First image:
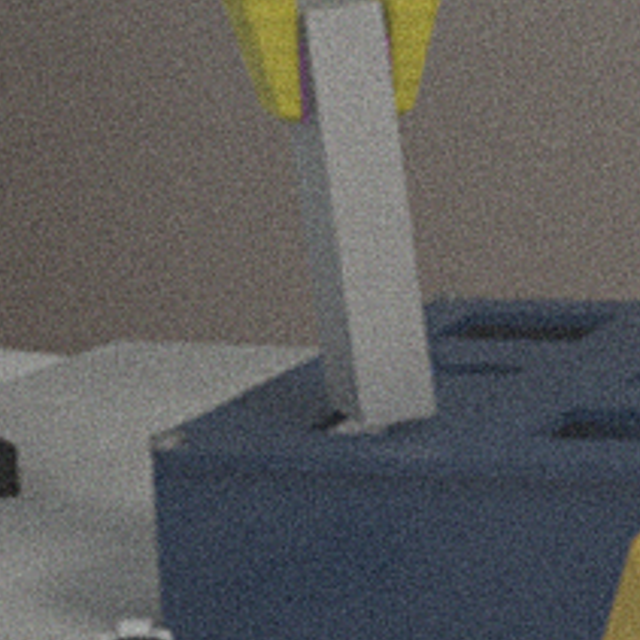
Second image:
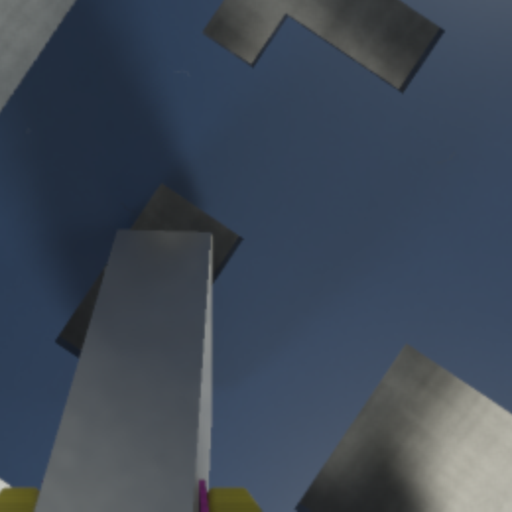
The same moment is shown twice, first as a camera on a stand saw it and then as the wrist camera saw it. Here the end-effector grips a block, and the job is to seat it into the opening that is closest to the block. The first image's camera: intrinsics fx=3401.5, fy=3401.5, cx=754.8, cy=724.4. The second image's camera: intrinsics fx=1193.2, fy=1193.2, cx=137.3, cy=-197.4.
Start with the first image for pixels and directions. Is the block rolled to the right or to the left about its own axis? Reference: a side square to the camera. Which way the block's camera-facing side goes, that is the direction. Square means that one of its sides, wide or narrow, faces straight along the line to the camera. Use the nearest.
Right
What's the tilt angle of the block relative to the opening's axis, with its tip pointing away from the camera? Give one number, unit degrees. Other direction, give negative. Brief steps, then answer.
If it were straight, the block would be seen about 79° from end-on
It's seen about 79° from end-on
Its tail end leans 79 - 79 = 0°
Answer: 0
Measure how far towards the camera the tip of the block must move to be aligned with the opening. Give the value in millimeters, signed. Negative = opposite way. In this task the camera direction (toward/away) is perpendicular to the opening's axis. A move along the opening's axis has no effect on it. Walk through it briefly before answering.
The first image: tip at (381,410), opening at (365,417)
The second image: tip at (164,323), opening at (148,290)
Let g be the gap along the axis, d the offset away from the first image's camera, and s the offset to the right in the first image
s ≈ 3.1 mm
In the first image it looks 1.1 mm out along the axis: 0.98 g + 0.19 d = 1.1
In the second image it looks 4.5 mm out along the axis: 0.38 g - 0.89 d + 0.24 s = 4.5
Solving: g = 1.8 mm, d = -3.5 mm
Answer: -3.5
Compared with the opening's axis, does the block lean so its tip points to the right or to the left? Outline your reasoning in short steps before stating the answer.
Tip at (381,410)
50 mm back along its center line: (343,135)
If it were straight, that would be at (367,133)
The difference has a component of 24.0 px to the left
At about 5.65 px/mm, that's 24.0 / 5.65 = 4.2 mm
Its tail end leans asin(4.2 / 50) = 5° that way, so its tip points to the right
Answer: Right
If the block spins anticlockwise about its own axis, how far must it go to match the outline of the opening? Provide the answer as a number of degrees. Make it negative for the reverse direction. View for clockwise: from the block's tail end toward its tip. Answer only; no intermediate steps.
-34
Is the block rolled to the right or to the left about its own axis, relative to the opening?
Right
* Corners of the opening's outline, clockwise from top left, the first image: (301,430), (354,401), (426,403), (376,433)
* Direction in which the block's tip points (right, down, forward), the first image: [0.10, 0.95, 0.30]
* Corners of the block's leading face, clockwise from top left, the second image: (117,228), (211,231), (211,420), (117,416)
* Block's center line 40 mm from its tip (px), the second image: (141,479)
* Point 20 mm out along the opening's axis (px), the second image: (150,354)
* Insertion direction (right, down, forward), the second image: [0.00, 0.00, 1.00]
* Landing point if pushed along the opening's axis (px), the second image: (164,318)
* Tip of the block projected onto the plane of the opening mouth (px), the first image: (382,420)
